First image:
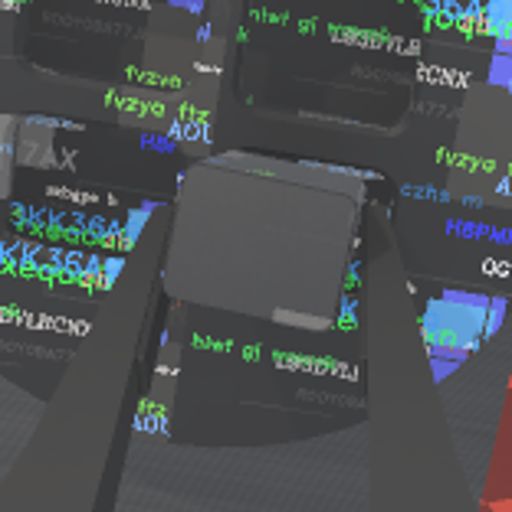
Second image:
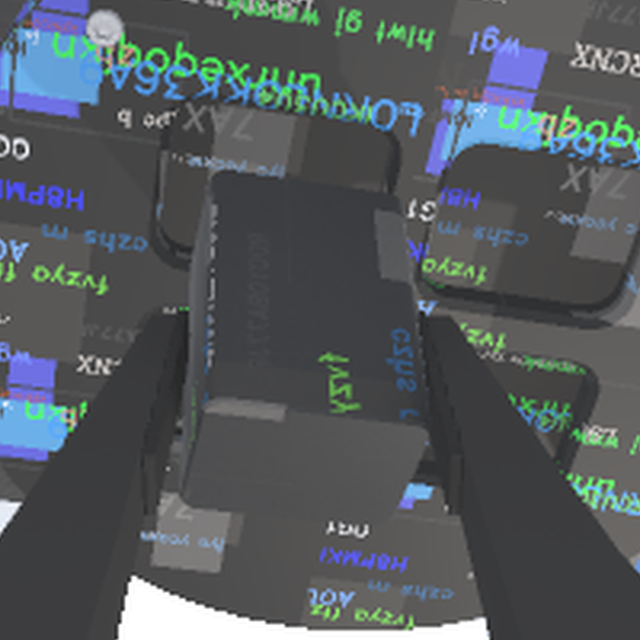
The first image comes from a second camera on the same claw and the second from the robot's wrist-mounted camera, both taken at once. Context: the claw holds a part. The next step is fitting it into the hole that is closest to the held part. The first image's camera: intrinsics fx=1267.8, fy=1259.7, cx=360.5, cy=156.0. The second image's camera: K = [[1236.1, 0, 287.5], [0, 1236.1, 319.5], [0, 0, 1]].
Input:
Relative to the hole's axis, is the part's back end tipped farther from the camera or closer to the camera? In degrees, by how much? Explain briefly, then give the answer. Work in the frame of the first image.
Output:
Leading end at [283, 220]
30 mm back along its center line: [266, 240]
If it were straight, that would be at [269, 285]
The difference has a component of 42.2 px closer to the camera
At about 5.94 px/mm, that's 42.2 / 5.94 = 7.1 mm
Its back end leans asin(7.1 / 30) = 14° that way, so its leading end points farther from the camera
Final answer: Closer, 14°

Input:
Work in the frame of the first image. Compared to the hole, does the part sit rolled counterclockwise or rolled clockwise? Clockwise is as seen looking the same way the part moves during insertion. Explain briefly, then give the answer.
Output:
Across its leading end, its midline runs from [213, 205] to [353, 235]
Matched to the hole, that would run from [213, 207] to [354, 233]
So it's rolled about 2° clockwise
Final answer: Clockwise

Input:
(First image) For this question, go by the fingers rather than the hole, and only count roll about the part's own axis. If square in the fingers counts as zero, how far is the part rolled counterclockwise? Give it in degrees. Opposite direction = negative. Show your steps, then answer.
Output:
Across its leading end, its midline runs from [213, 205] to [353, 235]
Square in the fingers, that would run from [212, 220] to [355, 220]
So it's rolled about 12° clockwise
Final answer: -12

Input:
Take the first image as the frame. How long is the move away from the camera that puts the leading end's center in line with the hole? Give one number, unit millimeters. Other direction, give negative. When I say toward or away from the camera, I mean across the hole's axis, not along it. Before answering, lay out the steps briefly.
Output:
The first image: leading end at [283, 220], hole at [301, 228]
The second image: leading end at [294, 237], hole at [273, 197]
Let g be the gap along the axis, d the offset away from the first image's camera, and s the offset to the right in the first image
s ≈ -3.5 mm
In the first image it looks -0.8 mm out along the axis: 0.35 g + 0.94 d + 0.02 s = -0.8
In the second image it looks 5.4 mm out along the axis: 0.45 g - 0.88 d - 0.16 s = 5.4
Solving: g = 5.3 mm, d = -2.8 mm
Final answer: 2.8

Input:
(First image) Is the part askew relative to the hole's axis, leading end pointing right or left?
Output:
Right
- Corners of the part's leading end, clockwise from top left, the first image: [224, 150], [365, 180], [342, 289], [202, 259]
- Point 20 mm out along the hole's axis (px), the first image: [294, 269]
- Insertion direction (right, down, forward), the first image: [0.01, -0.29, 0.96]
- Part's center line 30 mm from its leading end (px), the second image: [300, 405]
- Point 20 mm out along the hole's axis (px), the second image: [272, 268]
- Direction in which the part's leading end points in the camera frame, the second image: [-0.02, -0.73, 0.69]
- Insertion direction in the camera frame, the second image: [-0.01, -0.54, 0.84]
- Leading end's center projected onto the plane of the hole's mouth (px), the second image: [293, 219]
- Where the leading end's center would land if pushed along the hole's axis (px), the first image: [285, 210]

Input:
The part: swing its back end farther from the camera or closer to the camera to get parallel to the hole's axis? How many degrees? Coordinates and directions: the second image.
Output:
Closer, 14°

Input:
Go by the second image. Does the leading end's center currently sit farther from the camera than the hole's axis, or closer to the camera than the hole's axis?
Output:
Farther
